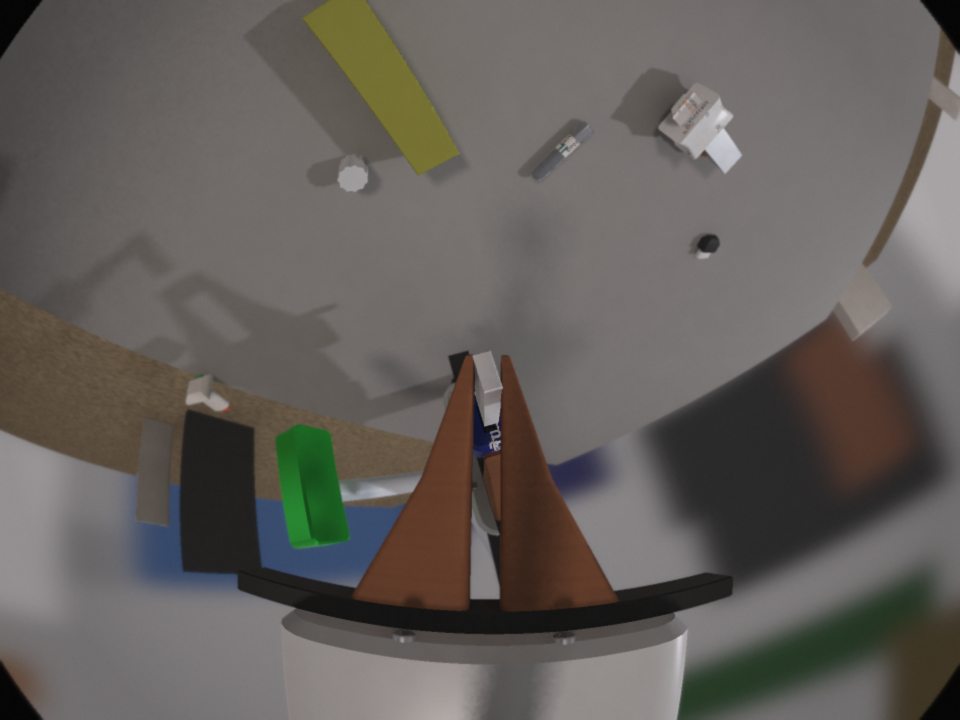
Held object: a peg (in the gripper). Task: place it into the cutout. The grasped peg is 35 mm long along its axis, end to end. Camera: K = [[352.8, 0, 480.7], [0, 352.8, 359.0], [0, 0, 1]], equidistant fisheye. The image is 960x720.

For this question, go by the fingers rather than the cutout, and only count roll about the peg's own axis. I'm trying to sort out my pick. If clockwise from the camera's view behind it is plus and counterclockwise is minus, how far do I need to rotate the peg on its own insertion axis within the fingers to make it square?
17°
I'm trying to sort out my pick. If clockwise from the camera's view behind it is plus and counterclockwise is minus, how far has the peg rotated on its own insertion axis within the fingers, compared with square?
-17°
